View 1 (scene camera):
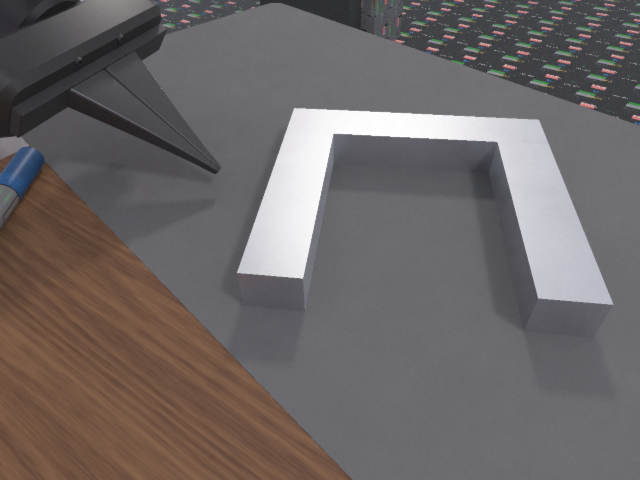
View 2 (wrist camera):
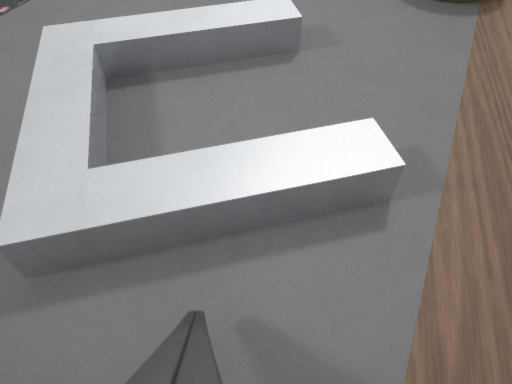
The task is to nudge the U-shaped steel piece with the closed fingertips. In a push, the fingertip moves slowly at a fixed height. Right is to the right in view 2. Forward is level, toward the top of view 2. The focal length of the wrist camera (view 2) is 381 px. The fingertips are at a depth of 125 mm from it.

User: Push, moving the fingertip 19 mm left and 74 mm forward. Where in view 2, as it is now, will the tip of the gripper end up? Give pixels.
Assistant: (172, 156)

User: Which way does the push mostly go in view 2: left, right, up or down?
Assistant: up

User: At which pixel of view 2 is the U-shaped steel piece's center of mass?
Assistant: (162, 104)

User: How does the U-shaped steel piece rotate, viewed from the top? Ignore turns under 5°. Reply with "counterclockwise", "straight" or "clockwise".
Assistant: straight

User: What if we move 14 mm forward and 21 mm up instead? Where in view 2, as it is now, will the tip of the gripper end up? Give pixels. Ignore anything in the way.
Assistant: (192, 244)

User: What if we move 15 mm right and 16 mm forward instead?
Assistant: (244, 271)
